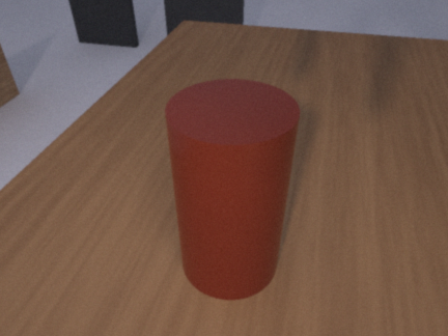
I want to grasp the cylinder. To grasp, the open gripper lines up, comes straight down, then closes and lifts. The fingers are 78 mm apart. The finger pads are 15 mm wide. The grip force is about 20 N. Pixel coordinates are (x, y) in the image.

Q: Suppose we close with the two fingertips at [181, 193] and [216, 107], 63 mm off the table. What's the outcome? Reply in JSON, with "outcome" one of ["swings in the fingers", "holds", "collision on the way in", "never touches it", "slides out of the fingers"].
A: {"outcome": "collision on the way in"}
